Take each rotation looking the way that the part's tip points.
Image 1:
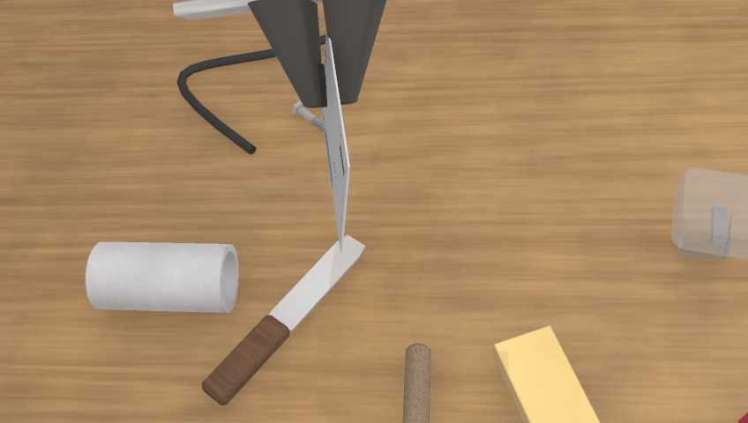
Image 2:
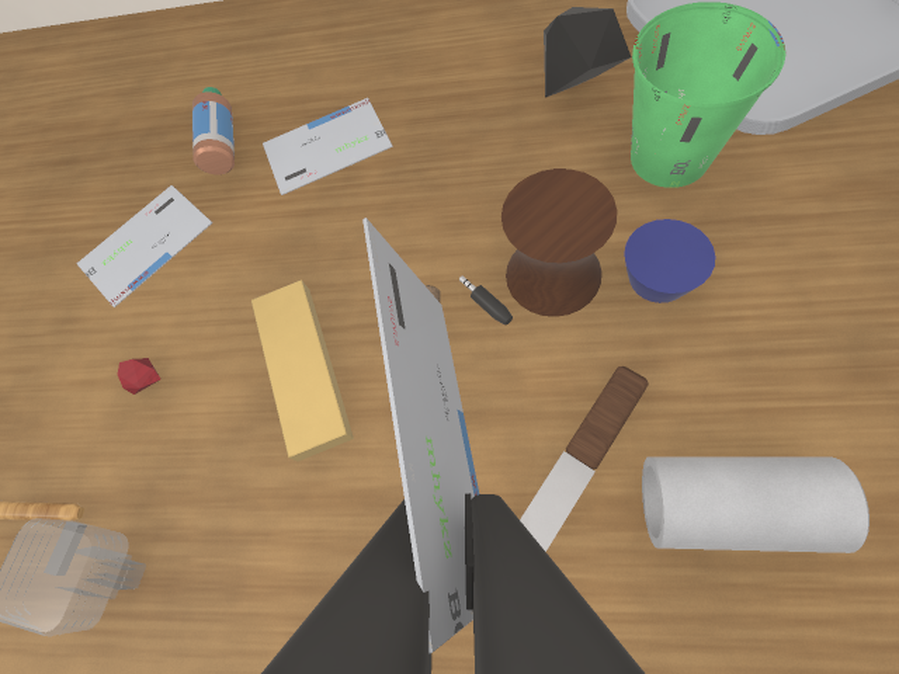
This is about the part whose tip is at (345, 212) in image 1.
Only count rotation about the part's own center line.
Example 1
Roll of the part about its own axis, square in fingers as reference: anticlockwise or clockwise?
anticlockwise
